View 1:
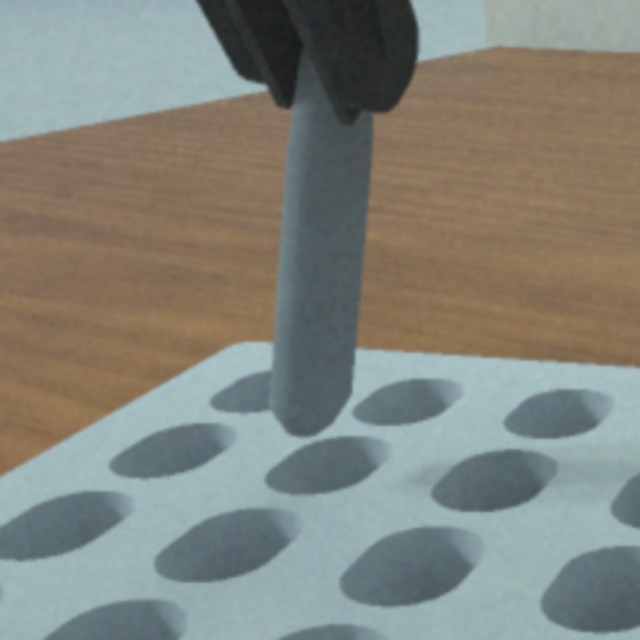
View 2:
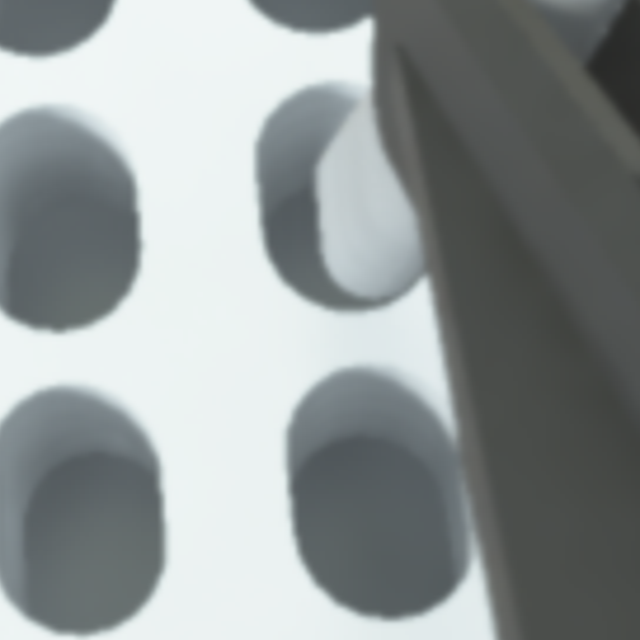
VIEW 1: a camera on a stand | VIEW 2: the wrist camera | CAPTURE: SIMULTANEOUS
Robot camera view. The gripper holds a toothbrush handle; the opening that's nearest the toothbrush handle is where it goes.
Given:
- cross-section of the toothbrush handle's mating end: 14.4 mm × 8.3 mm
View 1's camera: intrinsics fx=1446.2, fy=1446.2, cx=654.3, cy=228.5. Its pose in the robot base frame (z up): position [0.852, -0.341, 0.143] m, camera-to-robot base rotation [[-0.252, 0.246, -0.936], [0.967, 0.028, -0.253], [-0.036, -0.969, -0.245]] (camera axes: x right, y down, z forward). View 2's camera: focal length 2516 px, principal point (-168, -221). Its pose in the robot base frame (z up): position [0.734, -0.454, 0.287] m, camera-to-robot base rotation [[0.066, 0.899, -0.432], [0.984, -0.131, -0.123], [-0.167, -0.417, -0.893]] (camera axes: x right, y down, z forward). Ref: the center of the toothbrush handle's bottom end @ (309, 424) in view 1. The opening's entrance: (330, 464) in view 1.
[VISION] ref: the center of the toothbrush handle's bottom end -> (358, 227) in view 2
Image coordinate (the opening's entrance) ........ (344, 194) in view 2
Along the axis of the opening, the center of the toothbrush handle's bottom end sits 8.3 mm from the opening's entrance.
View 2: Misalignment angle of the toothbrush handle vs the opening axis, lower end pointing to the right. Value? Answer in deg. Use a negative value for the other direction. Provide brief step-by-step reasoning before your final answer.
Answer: Lower end at (358, 227)
10 mm back along its center line: (383, 196)
If it were straight, that would be at (360, 196)
The difference has a component of 22.7 px to the right
At about 12.16 px/mm, that's 22.7 / 12.16 = 1.9 mm
Its back end leans asin(1.9 / 10) = 11° that way, so its lower end points to the left
Final answer: -11
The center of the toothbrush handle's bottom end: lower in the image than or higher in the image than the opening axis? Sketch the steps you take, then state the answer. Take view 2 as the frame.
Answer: Lower end at (358, 227), opening at (344, 194)
Gap along the axis ≈ 8.3 mm
Pushed straight in, it lands at (356, 251)
Its miss has a component of 57.4 px toward the bottom of the picture
Scale that way ≈ 10.84 px/mm
Offset = 57.4 / 10.84 = 5.3 mm
Final answer: lower
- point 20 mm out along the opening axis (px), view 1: (317, 335)
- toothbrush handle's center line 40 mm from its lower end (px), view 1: (330, 157)
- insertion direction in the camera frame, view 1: [0.04, 0.97, 0.24]
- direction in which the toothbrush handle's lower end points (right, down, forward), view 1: [-0.14, 0.94, 0.30]
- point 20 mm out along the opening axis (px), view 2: (347, 130)
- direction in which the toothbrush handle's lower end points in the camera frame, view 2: [-0.02, 0.42, 0.91]
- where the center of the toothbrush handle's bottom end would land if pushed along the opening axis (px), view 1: (315, 478)
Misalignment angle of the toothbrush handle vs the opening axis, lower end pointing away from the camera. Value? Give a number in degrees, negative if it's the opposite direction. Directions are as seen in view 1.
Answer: 6
